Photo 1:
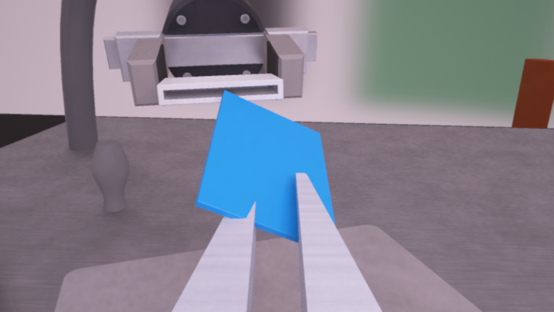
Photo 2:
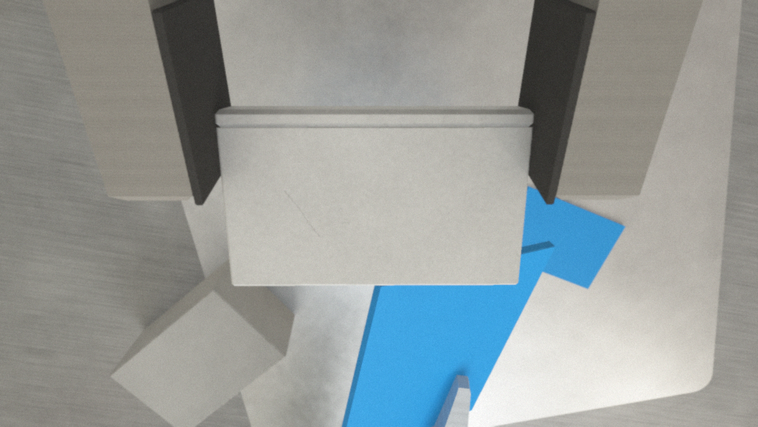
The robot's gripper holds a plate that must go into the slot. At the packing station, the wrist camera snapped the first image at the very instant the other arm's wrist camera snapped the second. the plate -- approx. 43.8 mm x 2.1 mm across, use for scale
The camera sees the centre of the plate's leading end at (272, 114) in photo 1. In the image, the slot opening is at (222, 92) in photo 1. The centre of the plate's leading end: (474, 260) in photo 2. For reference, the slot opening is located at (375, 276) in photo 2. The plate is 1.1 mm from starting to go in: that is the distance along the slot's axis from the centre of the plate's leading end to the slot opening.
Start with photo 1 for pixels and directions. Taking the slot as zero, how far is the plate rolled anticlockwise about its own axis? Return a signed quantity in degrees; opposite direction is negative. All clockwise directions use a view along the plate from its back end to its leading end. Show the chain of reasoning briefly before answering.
Across its leading end, its midline runs from (223, 91) to (318, 134)
Matched to the slot, that would run from (219, 114) to (326, 114)
So it's rolled about 27° clockwise
So: -27

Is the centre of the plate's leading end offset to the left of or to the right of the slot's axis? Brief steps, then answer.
Leading end at (272, 114), slot at (222, 92)
Gap along the axis ≈ 1.1 mm
Pushed straight in, it lands at (272, 113)
Its miss has a component of 49.8 px to the right
Scale that way ≈ 2.45 px/mm
Offset = 49.8 / 2.45 = 20.3 mm
So: right

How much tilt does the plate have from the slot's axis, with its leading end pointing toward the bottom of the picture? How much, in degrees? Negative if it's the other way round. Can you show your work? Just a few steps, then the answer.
Leading end at (272, 114)
50 mm back along its center line: (271, 193)
If it were straight, that would be at (299, 144)
The difference has a component of 51.6 px toward the bottom of the picture
At about 3.17 px/mm, that's 51.6 / 3.17 = 16.3 mm
Its back end leans asin(16.3 / 50) = 19° that way, so its leading end points toward the top of the picture
So: -19

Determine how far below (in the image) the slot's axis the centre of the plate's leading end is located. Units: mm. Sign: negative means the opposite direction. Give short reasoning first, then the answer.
Leading end at (272, 114), slot at (222, 92)
Gap along the axis ≈ 1.1 mm
Pushed straight in, it lands at (272, 113)
Its miss has a component of 22.5 px toward the bottom of the picture
Scale that way ≈ 2.46 px/mm
Offset = 22.5 / 2.46 = 9.1 mm
So: 9.1

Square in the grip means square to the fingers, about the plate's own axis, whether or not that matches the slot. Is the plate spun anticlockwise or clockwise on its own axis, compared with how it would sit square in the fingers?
clockwise

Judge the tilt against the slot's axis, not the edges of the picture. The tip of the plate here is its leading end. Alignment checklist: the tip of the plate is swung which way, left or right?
right
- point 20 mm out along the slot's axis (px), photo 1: (224, 99)
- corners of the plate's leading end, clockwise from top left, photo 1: (224, 89), (319, 133), (317, 136), (222, 94)
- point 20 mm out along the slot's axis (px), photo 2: (375, 370)
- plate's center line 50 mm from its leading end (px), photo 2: (419, 401)
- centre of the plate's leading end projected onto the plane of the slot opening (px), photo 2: (474, 255)

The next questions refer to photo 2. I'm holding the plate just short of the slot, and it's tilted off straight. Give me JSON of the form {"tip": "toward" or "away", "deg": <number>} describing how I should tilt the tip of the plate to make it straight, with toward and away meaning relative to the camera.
{"tip": "away", "deg": 18}

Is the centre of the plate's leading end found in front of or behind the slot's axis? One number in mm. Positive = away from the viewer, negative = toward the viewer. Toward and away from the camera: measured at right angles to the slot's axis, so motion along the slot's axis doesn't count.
12.1

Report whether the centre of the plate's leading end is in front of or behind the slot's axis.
behind
